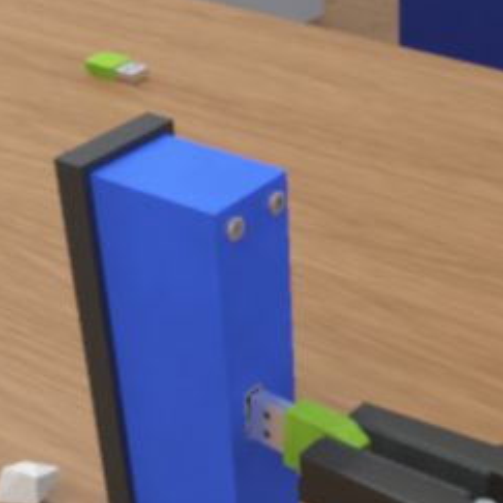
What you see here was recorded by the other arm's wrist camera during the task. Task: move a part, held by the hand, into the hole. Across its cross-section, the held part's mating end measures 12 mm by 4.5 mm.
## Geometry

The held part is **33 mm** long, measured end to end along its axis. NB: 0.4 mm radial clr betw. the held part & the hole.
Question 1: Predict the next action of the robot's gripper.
Swing the part's rear end 2° toward the top of the picture, pivoting on its leading end. Twist it 5° anticlockwise, as seen from its rear end. Then push it straight in.
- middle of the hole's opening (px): (254, 412)
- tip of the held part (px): (255, 412)
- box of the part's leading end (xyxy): [249, 388, 261, 437]
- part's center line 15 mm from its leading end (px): (303, 435)
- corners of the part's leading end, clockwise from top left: (249, 395), (261, 388), (260, 429), (249, 437)
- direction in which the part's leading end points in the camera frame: [-0.80, -0.36, 0.49]
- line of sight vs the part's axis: 57°
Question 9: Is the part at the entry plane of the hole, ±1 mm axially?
yes
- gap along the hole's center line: 0 mm
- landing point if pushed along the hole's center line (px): (254, 412)
